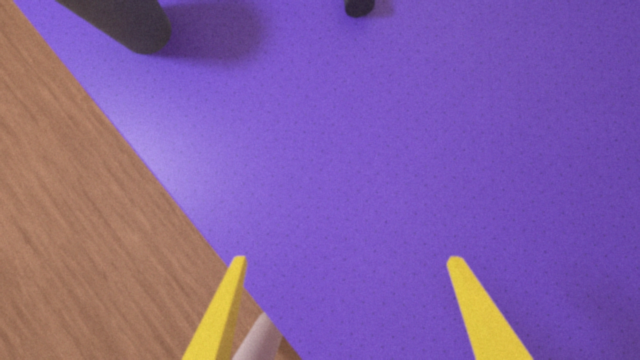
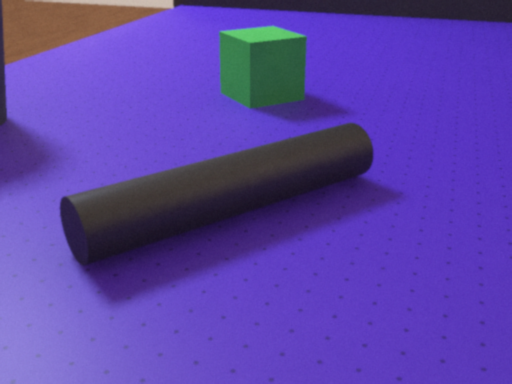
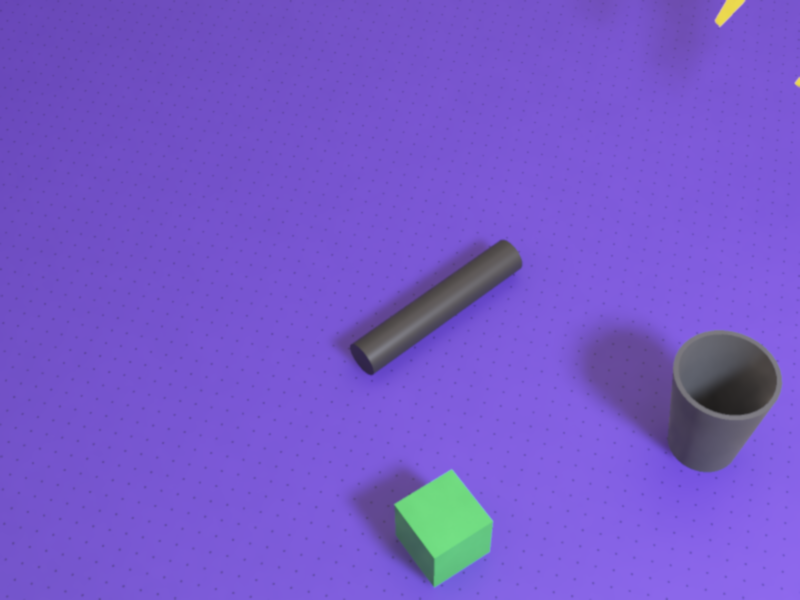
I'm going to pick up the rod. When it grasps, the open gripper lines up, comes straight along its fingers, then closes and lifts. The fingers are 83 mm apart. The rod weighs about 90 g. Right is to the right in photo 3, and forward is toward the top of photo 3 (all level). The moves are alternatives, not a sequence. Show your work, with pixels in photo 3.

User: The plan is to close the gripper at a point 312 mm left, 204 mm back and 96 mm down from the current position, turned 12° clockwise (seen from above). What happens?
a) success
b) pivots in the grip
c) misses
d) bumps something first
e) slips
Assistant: Open fingertips: [335, 303] and [376, 387]
Their height above the table: 37 mm
Way in: clear.
Between the pads: nothing. They close 7 mm to the side of it.
Answer: c

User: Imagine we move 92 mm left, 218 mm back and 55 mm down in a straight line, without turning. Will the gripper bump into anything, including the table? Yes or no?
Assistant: Path of the gripper's tip: [756, 54] to [662, 324]
Height above the table: 133 mm to 78 mm
After 219 mm, a finger hits the cup at [717, 335].
Answer: Yes

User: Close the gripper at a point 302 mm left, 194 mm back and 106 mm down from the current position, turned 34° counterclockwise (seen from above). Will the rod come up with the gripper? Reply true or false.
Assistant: Open fingertips: [319, 324] and [421, 356]
Their height above the table: 26 mm
Way in: clear.
The fingers overlap it by 7 mm from their tips.
They meet a corner or a slope.
That's too steep for friction to hold.
Answer: false

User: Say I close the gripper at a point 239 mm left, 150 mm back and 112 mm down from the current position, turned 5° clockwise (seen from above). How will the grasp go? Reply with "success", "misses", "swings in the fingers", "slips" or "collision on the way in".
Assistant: Open fingertips: [424, 261] and [479, 334]
Their height above the table: 20 mm
Way in: clear.
The fingers overlap it by 17 mm from their tips.
Width at the pads: 27 mm
Once gripped, the pads press on it about 20° from head-on.
Weight: about 90 g
Center of mass: [438, 305]
The pads can hold that.
Answer: success
